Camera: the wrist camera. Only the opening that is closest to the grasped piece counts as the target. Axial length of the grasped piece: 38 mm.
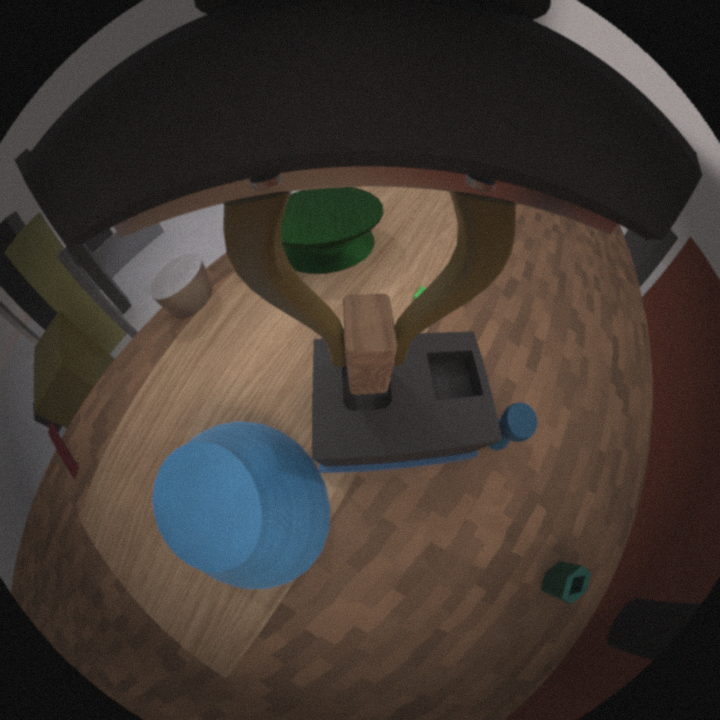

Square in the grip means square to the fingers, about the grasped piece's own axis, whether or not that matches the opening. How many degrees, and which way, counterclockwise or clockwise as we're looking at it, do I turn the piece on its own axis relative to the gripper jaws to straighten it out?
2.9 degrees clockwise
